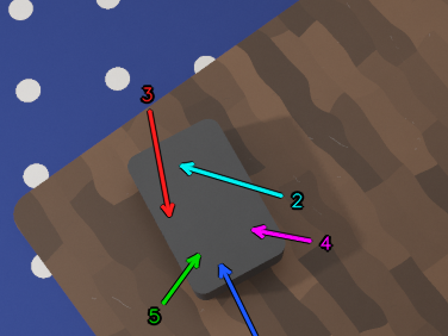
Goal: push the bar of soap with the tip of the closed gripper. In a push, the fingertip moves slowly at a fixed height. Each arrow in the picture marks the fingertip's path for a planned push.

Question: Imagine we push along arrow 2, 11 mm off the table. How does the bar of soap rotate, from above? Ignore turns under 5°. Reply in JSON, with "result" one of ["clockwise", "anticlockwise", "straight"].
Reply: {"result": "anticlockwise"}
